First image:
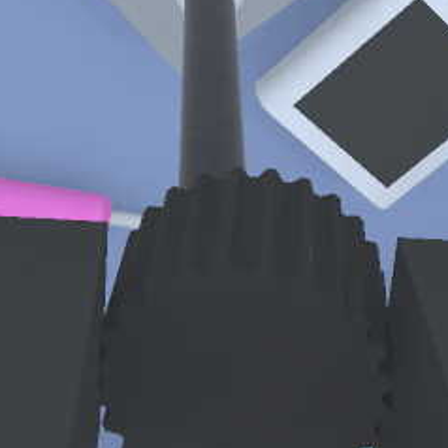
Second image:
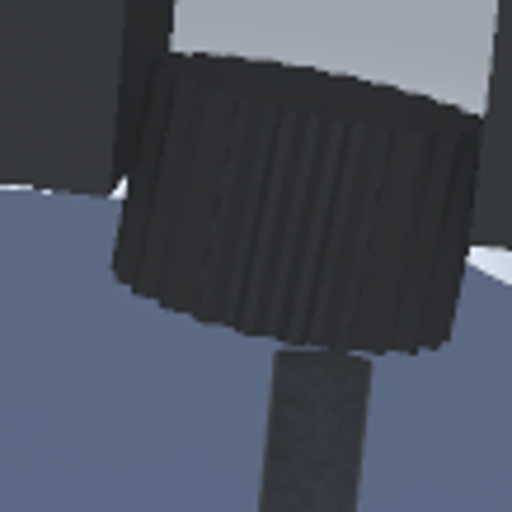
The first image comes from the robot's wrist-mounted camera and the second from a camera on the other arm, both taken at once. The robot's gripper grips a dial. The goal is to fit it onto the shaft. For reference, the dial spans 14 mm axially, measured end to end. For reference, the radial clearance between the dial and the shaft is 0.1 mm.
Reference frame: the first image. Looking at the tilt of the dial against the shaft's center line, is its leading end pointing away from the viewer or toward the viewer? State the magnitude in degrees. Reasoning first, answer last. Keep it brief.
If it were straight, the dial would be seen about 38° from end-on
It's seen about 35° from end-on
Its back end leans 38 - 35 = 3° toward the viewer, so its leading end points away from the viewer
Answer: Away, 3°

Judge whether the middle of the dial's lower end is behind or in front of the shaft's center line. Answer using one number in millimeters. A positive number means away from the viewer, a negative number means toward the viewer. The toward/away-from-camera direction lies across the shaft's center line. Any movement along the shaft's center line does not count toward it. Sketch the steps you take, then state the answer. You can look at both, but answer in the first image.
The first image: leading end at [251, 283], shaft at [213, 250]
The second image: leading end at [280, 300], shaft at [323, 358]
Let g be the gap along the axis, d the offset away from the first image's camera, and s the offset to the right in the first image
s ≈ 3.3 mm
In the first image it looks 2.9 mm out along the axis: 0.6 g + 0.8 d - 0.02 s = 2.9
In the second image it looks 3.6 mm out along the axis: 0.98 g + 0.18 d = 3.6
Solving: g = 3.5 mm, d = 1.1 mm
Answer: +1.1

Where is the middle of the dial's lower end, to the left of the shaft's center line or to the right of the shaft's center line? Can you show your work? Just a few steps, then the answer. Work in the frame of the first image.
Leading end at [251, 283], shaft at [213, 250]
Gap along the axis ≈ 3.4 mm
Pushed straight on, it lands at [250, 259]
Its miss has a component of 36.0 px to the right
Scale that way ≈ 10.92 px/mm
Offset = 36.0 / 10.92 = 3.3 mm
Answer: Right

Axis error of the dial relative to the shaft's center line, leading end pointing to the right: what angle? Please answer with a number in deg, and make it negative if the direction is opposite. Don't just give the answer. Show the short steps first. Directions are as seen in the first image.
Leading end at [251, 283]
10 mm back along its center line: [244, 354]
If it were straight, that would be at [256, 360]
The difference has a component of 11.7 px to the left
At about 12.35 px/mm, that's 11.7 / 12.35 = 0.9 mm
Its back end leans asin(0.9 / 10) = 5° that way, so its leading end points to the right
Answer: +5

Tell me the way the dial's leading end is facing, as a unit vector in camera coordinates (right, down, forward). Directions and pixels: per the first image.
[0.07, -0.41, 0.91]

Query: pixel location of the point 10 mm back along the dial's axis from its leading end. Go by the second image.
[309, 156]

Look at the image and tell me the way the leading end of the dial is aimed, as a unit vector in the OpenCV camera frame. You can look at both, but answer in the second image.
[-0.19, 0.96, 0.18]

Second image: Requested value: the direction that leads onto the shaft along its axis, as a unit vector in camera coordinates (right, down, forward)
[-0.10, 0.99, 0.11]

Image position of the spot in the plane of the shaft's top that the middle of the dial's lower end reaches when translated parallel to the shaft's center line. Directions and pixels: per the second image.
[275, 350]
